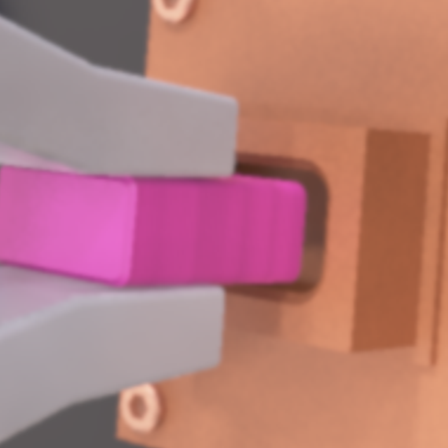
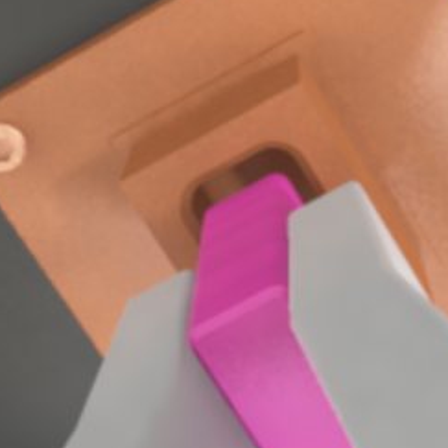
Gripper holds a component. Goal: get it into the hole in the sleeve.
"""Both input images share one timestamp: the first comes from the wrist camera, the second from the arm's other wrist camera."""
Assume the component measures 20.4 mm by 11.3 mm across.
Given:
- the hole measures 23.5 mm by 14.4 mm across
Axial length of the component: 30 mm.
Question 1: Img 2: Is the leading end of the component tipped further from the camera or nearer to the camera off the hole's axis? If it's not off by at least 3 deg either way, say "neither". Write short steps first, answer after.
If it were straight, the component would be seen about 25° from end-on
It's seen about 25° from end-on
Its back end leans 25 - 25 = 0°
Answer: neither
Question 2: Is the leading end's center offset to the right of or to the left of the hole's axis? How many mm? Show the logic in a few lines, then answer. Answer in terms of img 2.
Leading end at (283, 257), hole at (280, 248)
Gap along the axis ≈ 1.3 mm
Pushed straight in, it lands at (283, 252)
Its miss has a component of 2.7 px to the right
Scale that way ≈ 8.2 px/mm
Offset = 2.7 / 8.2 = 0.3 mm
Answer: 0.3 mm right
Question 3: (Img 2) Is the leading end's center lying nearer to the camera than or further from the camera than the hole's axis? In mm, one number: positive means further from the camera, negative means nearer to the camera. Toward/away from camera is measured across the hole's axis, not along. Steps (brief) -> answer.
Img 2: leading end at (283, 257), hole at (280, 248)
Img 1: leading end at (237, 223), hole at (239, 223)
Let g be the gap along the axis, d the offset away from img 2's camera, and s the offset to the right in img 2
s ≈ 0.3 mm
In img 2 it looks 1.1 mm out along the axis: 0.42 g + 0.91 d = 1.1
In img 1 it looks 0.3 mm out along the axis: 0.62 g - 0.63 d - 0.46 s = 0.3
Solving: g = 1.3 mm, d = 0.6 mm
Answer: 0.6
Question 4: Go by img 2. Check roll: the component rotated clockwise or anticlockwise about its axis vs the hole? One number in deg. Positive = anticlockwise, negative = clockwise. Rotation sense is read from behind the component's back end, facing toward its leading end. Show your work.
Across its leading end, its midline runs from (248, 276) to (318, 238)
Matched to the hole, that would run from (248, 276) to (318, 238)
So it's rolled about 0°
Answer: 0
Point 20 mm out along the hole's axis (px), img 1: (125, 223)
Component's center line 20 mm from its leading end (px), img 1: (122, 222)
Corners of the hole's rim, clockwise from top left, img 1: (170, 154), (324, 171), (314, 297), (161, 270)
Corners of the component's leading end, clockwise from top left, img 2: (208, 213), (278, 174), (356, 300), (287, 337)
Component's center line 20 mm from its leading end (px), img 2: (285, 341)
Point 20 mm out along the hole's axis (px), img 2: (280, 330)
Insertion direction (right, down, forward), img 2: [-0.01, -0.24, 0.97]
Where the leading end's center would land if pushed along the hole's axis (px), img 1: (243, 223)
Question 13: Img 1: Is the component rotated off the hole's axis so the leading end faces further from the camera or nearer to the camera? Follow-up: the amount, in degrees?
0 deg
